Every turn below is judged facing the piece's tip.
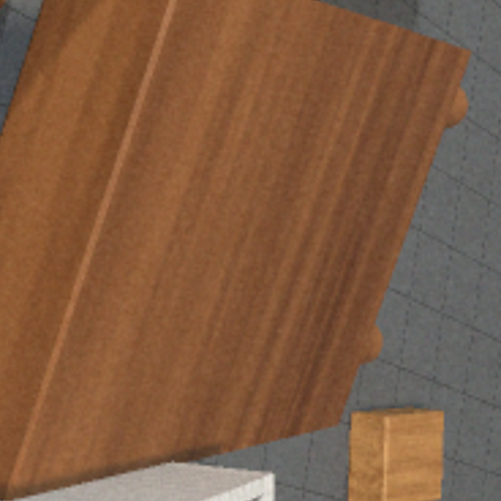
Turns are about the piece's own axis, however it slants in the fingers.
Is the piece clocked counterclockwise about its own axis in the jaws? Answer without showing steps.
yes
